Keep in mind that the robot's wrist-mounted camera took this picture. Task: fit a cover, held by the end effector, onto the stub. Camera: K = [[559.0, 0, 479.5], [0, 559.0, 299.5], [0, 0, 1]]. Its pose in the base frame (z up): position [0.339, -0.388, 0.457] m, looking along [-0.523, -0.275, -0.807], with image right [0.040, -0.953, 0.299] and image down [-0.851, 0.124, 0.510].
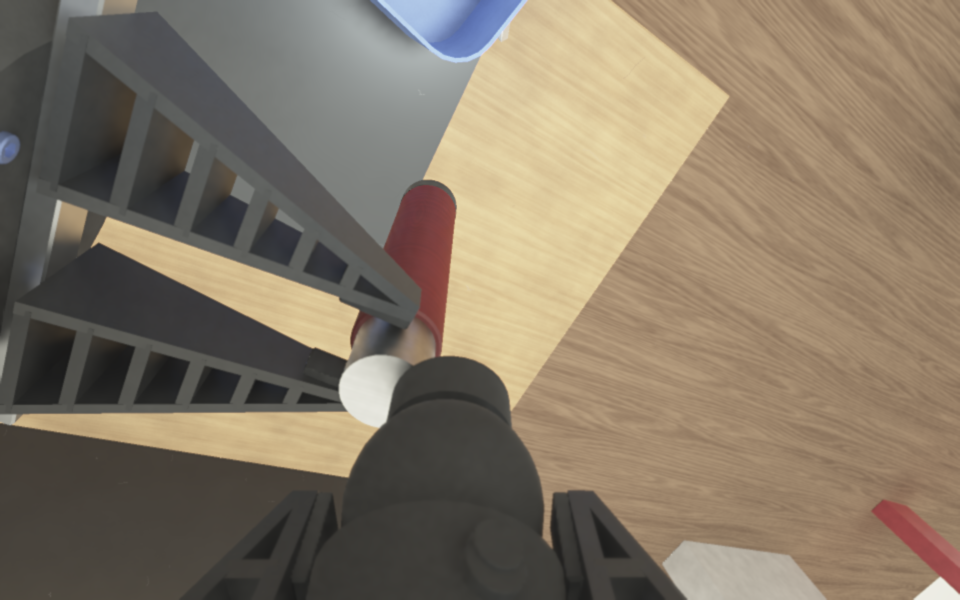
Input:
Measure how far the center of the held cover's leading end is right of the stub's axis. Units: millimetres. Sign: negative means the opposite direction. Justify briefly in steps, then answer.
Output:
Leading end at (450, 404), stub at (384, 393)
Gap along the axis ≈ 0.2 mm
Pushed straight on, it lands at (450, 403)
Its miss has a component of 66.9 px right
Scale that way ≈ 4.87 px/mm
Offset = 66.9 / 4.87 = 13.7 mm
Final answer: 13.7
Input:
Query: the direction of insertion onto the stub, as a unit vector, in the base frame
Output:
[-0.07, -0.30, -0.95]
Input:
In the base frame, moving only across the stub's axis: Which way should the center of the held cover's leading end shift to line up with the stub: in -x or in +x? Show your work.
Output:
Move right ≈ -13.7 mm, along [-0.13, -0.94, 0.30]
Move away from the camera ≈ -0.4 mm, along [-0.99, 0.14, 0.02]
x: -13.7 × -0.13 + -0.4 × -0.99 = 2.2 mm
Final answer: +x
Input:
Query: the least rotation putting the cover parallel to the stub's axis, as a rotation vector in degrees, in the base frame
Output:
[0, 0, 0]
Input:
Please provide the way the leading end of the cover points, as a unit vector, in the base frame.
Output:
[-0.07, -0.30, -0.95]
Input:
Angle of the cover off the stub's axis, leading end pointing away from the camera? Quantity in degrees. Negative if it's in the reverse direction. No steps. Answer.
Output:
0
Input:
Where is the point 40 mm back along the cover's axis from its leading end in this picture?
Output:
(439, 579)
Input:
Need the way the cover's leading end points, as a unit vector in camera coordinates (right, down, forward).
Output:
[-0.01, -0.46, 0.89]
